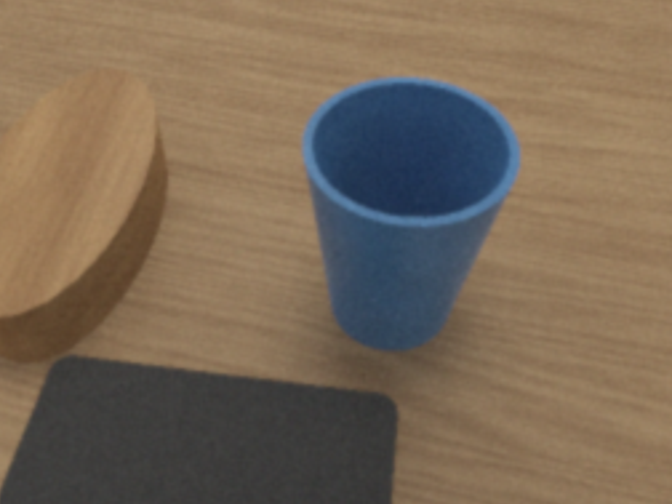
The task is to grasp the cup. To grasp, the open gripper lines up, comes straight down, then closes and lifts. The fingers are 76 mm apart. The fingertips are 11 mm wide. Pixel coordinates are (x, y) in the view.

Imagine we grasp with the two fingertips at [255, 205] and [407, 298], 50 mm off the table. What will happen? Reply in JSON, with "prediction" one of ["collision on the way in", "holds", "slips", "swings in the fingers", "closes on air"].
{"prediction": "collision on the way in"}
